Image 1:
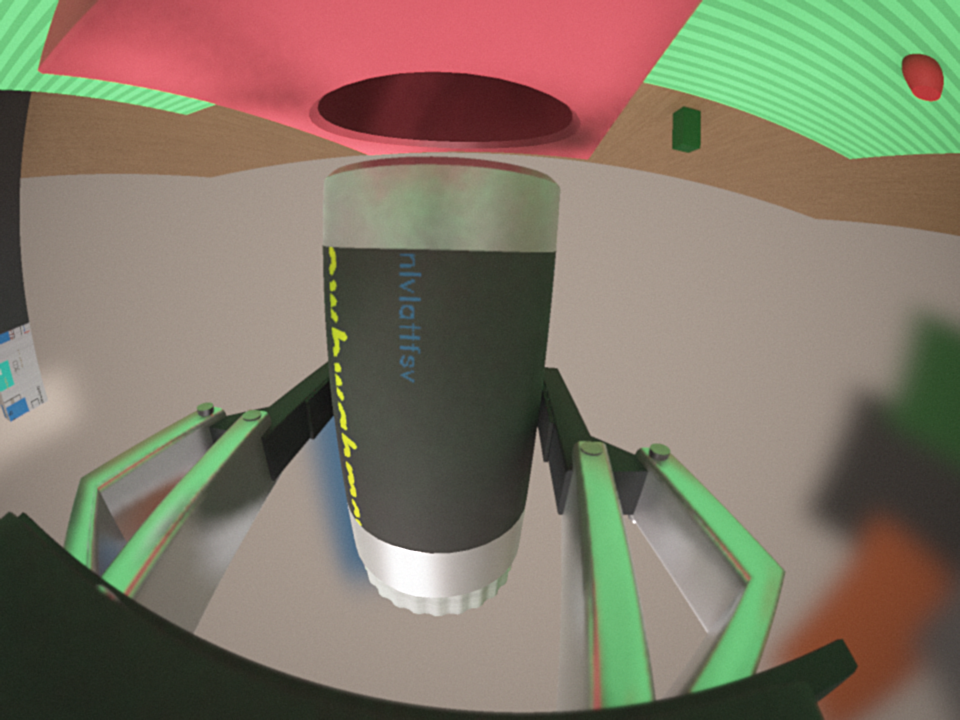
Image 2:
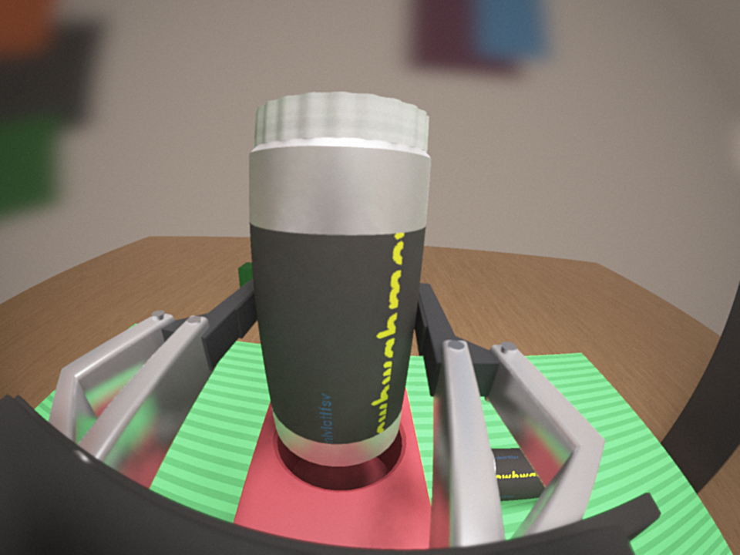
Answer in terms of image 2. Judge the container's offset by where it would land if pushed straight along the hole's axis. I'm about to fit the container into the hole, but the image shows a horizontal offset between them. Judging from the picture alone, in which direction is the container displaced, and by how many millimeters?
Left, 0.9 mm.

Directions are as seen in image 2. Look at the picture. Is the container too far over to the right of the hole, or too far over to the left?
left

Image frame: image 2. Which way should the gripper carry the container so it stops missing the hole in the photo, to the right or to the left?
It should carry it to the right.

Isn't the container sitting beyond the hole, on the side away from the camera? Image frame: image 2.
No
